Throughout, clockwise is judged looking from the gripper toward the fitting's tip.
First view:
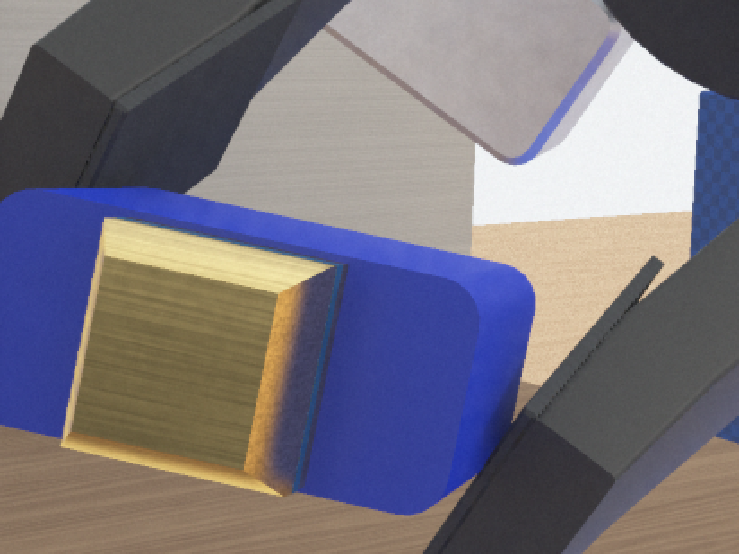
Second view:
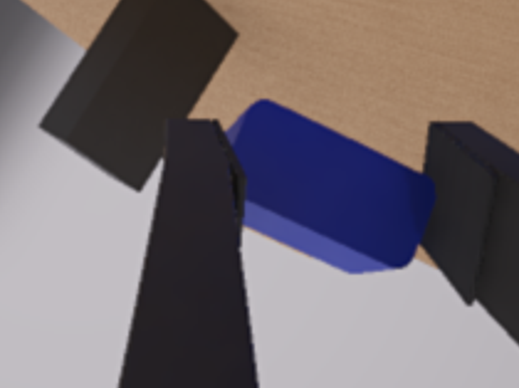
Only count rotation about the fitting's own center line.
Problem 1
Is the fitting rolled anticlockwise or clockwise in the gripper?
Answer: Clockwise
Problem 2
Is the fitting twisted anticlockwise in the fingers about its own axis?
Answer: No
